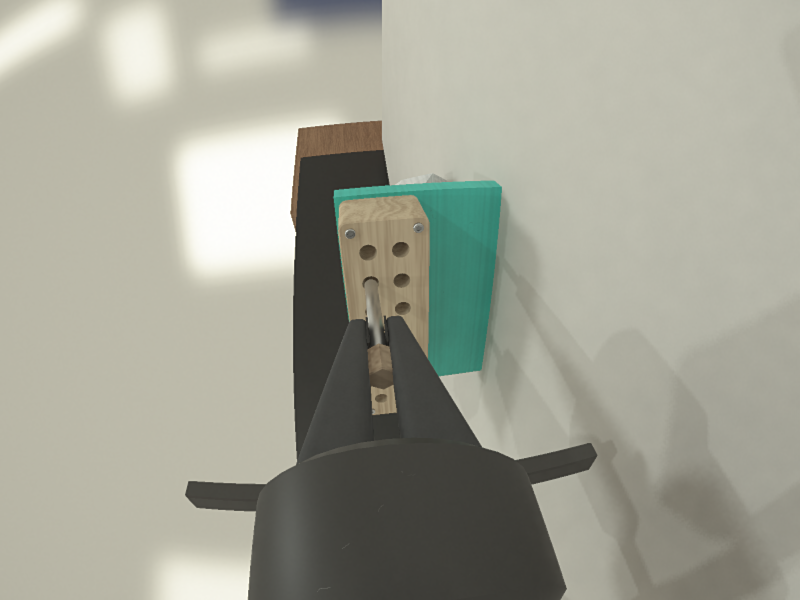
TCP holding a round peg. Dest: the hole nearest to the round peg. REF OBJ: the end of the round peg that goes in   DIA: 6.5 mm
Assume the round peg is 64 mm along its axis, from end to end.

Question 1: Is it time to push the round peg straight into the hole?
Yes. It's lined up and straight, so push it straight in.
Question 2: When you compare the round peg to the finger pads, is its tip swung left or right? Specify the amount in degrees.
Left, 1°
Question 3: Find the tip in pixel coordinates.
[370, 285]
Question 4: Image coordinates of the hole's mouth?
[370, 283]
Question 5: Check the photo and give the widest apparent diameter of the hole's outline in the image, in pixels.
17 px
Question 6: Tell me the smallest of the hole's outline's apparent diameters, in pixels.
14 px
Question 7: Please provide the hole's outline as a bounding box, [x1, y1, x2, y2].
[362, 276, 379, 290]
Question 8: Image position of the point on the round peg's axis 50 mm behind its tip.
[379, 353]
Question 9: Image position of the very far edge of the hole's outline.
[371, 290]
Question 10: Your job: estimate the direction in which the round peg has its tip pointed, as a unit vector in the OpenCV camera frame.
[-0.13, -0.54, 0.83]
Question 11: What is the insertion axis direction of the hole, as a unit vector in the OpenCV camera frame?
[-0.13, -0.54, 0.83]
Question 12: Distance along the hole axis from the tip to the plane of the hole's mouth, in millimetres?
2.0 mm
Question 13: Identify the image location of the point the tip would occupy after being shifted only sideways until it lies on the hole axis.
[370, 285]
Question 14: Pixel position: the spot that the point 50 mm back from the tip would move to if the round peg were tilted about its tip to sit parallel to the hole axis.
[379, 352]
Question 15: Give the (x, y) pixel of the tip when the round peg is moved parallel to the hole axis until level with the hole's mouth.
[370, 283]
